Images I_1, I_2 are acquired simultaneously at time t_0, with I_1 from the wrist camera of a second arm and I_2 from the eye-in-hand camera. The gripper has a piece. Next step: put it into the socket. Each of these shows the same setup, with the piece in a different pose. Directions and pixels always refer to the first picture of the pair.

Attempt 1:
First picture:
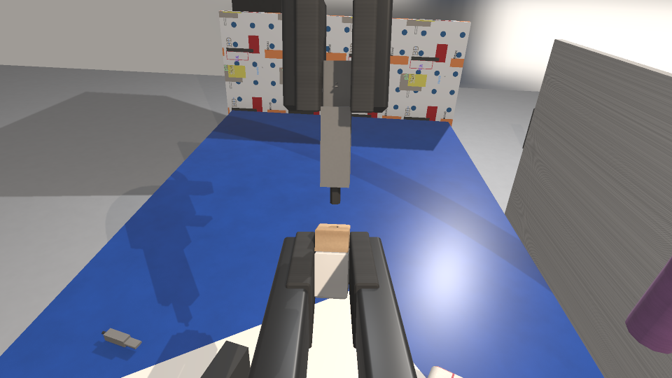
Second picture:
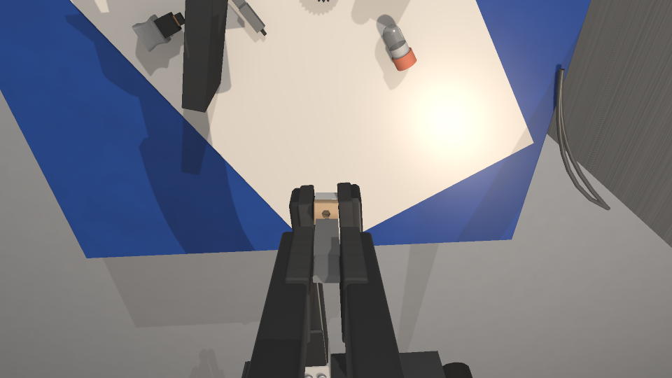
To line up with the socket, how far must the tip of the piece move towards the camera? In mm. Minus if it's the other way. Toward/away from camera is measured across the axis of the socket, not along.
-1.1

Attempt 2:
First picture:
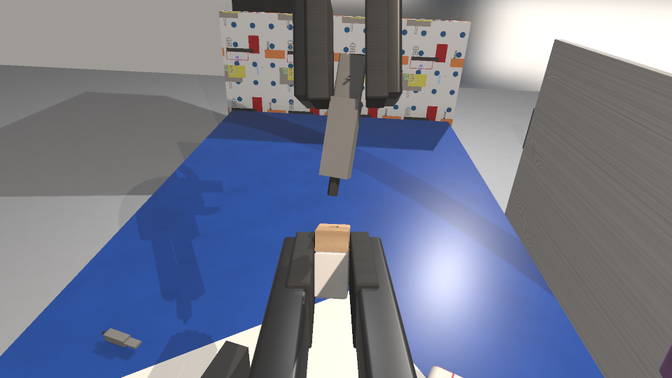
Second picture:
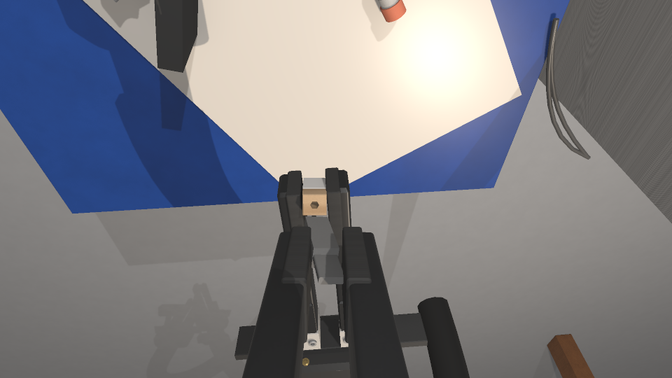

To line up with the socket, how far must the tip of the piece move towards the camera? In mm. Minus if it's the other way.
-1.5

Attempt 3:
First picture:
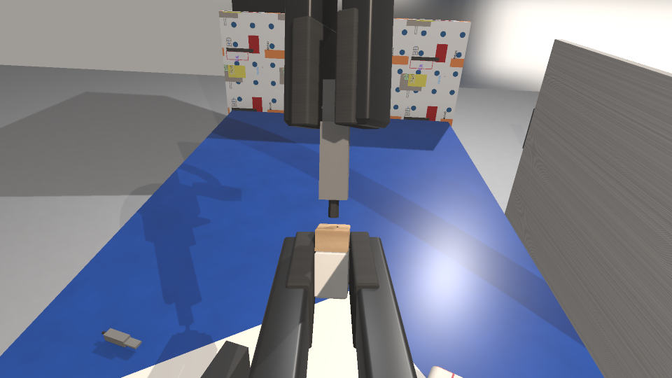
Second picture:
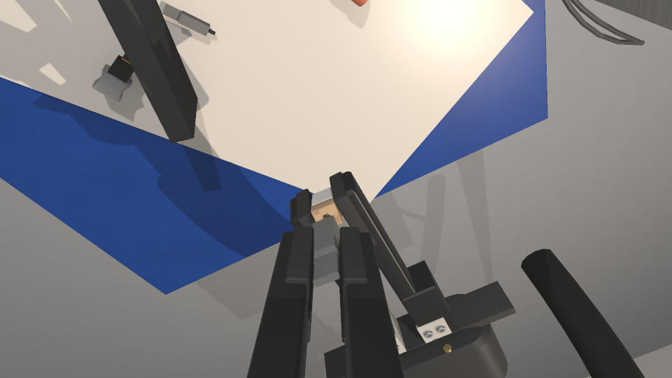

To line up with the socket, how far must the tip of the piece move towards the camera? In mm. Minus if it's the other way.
0.0
